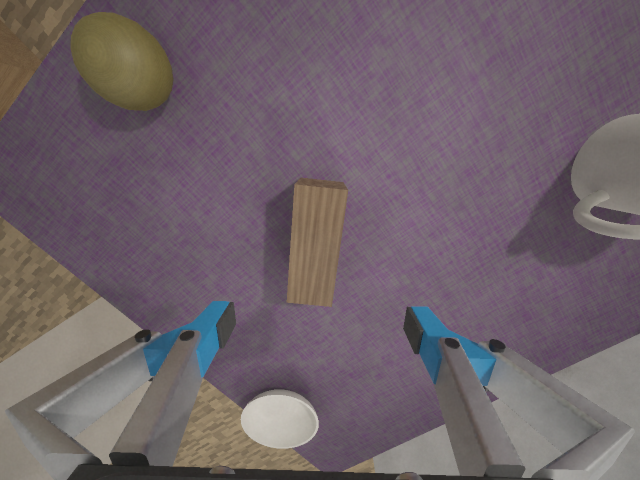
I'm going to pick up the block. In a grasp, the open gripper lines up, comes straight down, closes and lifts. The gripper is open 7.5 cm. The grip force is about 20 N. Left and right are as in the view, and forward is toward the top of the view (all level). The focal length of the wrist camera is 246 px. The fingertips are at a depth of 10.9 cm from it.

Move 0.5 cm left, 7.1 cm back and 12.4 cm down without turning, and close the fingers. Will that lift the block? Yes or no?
No

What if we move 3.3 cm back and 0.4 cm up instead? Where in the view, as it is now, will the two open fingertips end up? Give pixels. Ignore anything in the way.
(240, 376) and (399, 380)

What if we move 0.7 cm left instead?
(219, 312) and (388, 317)

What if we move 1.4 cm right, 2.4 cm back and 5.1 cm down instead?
(285, 295) and (397, 298)

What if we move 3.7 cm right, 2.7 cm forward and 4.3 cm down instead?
(319, 226) and (452, 230)

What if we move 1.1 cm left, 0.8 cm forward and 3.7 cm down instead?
(236, 261) and (366, 264)

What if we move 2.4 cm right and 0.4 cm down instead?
(291, 307) and (455, 311)

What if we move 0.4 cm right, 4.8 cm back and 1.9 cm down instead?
(262, 361) and (391, 365)

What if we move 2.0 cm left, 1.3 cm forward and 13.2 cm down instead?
(260, 213) and (340, 215)
